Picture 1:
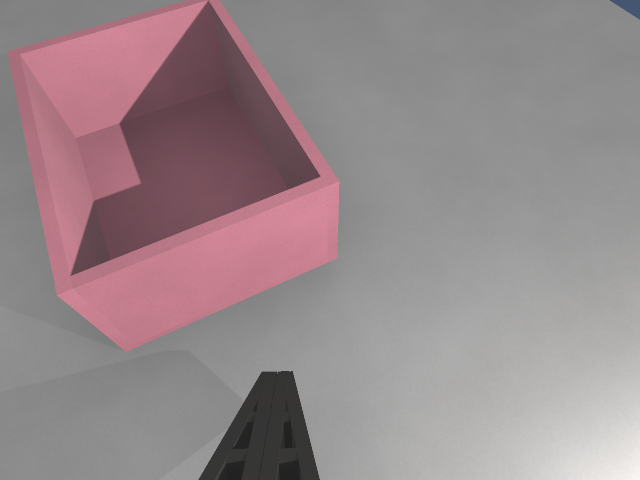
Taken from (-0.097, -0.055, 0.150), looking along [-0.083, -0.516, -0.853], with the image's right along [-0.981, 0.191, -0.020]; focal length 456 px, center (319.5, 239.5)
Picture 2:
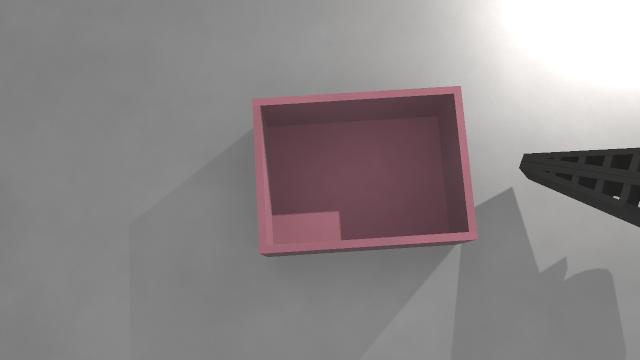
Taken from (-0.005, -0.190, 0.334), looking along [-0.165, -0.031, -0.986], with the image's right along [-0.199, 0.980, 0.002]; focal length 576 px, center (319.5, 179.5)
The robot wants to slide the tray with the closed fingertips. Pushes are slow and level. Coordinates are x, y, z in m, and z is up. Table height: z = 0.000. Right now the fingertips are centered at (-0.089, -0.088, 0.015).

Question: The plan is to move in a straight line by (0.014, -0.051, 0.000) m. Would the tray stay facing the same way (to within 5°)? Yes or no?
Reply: Yes
